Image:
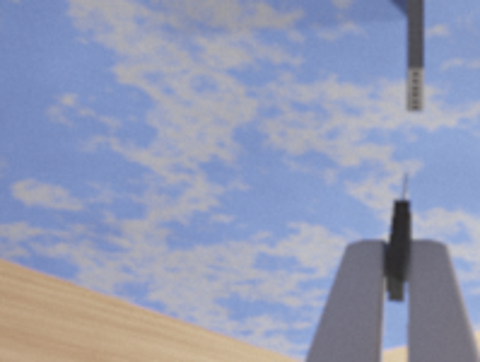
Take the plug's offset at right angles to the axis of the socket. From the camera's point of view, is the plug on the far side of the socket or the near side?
The far side
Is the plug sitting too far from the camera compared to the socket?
Yes
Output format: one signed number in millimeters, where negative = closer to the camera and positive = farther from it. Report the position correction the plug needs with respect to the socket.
-4.0
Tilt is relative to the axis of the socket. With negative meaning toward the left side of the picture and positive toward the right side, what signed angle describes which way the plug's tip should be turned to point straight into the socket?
-6°
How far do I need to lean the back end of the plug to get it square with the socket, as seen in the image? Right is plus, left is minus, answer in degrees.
6°
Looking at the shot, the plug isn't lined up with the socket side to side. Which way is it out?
Left
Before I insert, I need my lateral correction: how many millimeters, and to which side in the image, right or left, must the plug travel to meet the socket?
1.6 mm, right
